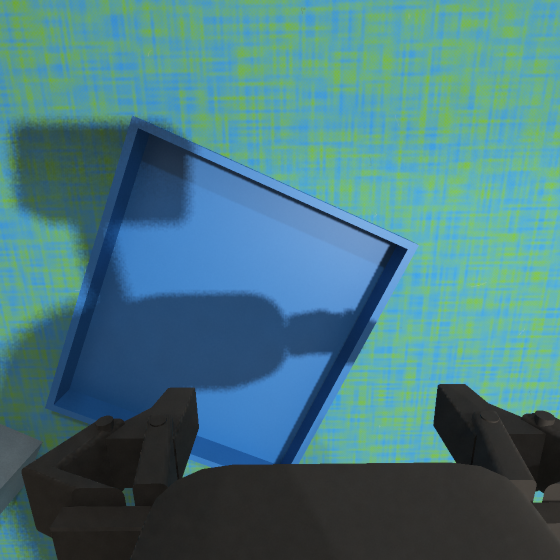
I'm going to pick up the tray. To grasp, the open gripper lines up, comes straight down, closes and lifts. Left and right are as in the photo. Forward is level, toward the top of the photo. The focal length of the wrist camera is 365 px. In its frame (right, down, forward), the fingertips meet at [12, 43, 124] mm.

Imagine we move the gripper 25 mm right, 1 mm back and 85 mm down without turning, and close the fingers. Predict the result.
It's held firmly, and lifts cleanly.

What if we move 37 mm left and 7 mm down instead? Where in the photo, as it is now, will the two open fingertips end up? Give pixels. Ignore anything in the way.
[98, 396] and [323, 393]

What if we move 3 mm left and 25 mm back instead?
[193, 469] and [418, 466]

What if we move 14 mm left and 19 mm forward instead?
[152, 359] and [400, 356]

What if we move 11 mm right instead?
[230, 408] and [468, 405]

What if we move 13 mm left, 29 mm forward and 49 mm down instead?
[188, 285] and [369, 282]

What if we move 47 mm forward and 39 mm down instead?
[211, 251] and [409, 248]

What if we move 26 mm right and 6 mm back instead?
[274, 423] and [509, 420]

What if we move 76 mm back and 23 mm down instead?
[218, 521] and [395, 519]
